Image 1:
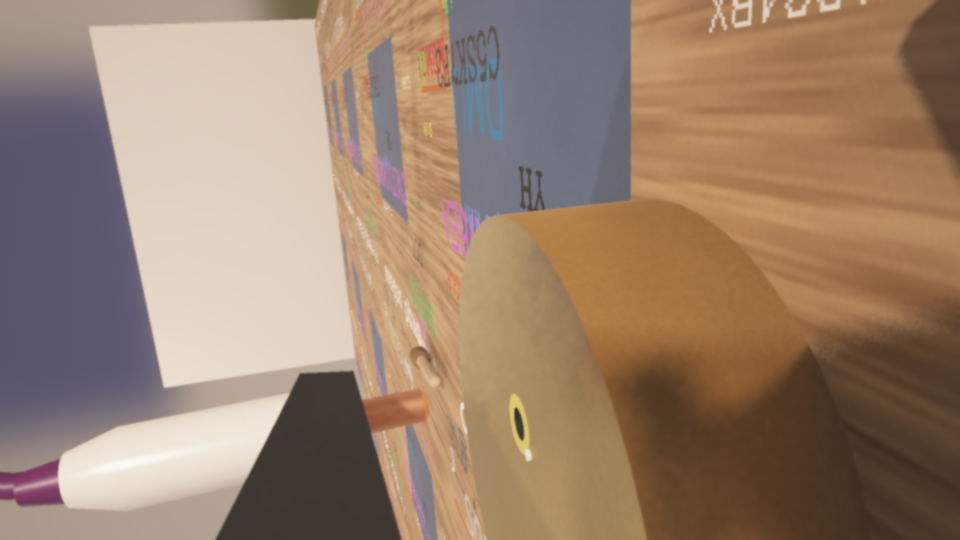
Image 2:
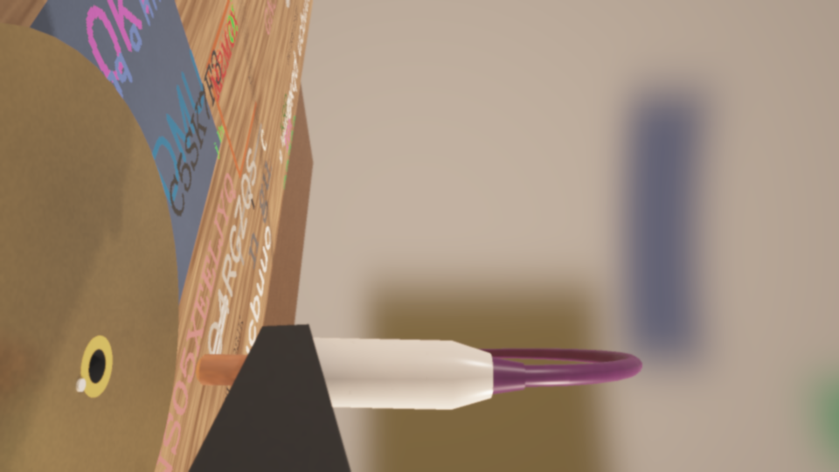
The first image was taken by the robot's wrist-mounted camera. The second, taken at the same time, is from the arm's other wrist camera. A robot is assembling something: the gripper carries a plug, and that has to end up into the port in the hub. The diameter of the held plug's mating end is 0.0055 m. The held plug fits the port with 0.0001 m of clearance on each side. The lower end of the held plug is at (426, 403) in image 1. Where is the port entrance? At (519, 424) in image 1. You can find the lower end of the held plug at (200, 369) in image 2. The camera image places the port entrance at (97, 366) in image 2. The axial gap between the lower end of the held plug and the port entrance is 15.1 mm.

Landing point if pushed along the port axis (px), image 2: (113, 370)
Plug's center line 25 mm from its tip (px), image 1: (268, 437)
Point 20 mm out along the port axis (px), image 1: (402, 446)
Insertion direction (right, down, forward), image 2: [-1.00, 0.00, -0.05]
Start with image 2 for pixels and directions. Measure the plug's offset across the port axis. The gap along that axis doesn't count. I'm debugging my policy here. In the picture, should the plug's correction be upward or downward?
Upward
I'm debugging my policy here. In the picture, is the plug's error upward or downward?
Downward
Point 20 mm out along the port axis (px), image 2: (217, 365)
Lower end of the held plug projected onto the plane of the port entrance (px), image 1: (514, 388)
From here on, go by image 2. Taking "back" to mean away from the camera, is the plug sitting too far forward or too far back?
too far back
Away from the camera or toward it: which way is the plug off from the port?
away
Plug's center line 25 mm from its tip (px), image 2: (339, 372)
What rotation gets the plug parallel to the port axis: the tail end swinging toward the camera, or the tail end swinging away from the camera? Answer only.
Away
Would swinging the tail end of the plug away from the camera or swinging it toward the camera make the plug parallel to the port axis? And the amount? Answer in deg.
2 deg away
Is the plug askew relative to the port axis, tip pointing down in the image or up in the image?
Up
